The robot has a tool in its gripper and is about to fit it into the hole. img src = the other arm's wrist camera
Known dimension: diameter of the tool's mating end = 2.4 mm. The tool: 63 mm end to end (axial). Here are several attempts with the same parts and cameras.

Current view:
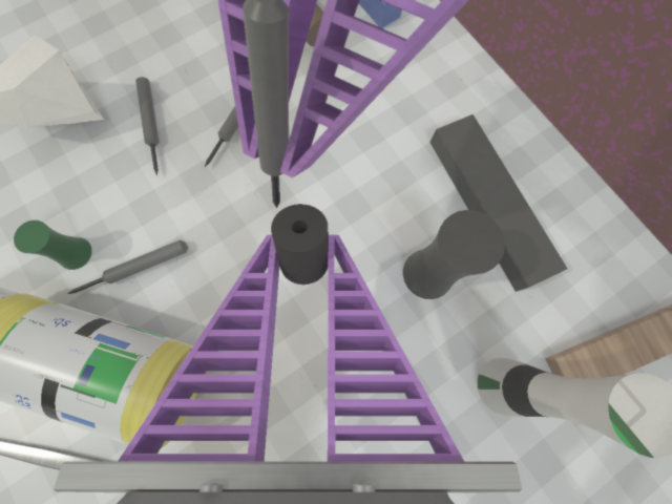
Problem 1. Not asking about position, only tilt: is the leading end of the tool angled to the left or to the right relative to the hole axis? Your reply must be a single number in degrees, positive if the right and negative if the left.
-5
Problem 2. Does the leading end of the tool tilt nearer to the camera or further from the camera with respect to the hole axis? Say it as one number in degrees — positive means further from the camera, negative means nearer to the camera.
+4
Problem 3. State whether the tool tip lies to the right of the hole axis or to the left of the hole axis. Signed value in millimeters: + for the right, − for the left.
-5.9
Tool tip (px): (276,207)
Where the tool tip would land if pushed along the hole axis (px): (277,209)

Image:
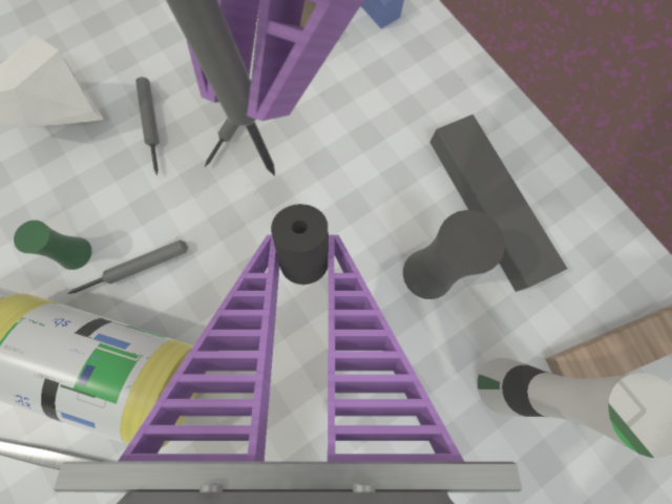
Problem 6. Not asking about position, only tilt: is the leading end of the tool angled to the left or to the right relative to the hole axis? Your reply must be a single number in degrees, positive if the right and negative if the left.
+10
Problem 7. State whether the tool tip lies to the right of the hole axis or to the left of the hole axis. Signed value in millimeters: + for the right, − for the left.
-4.6
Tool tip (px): (274,175)
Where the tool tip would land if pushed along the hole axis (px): (283,219)
